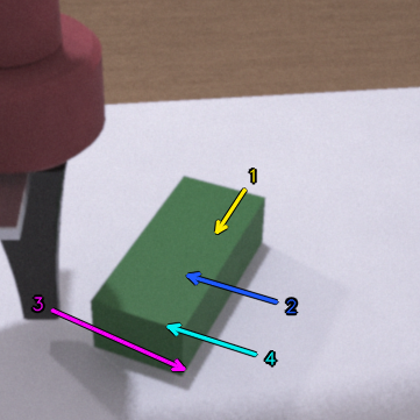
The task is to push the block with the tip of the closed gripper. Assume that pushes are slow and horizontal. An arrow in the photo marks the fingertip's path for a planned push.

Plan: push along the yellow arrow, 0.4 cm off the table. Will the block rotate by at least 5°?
No.
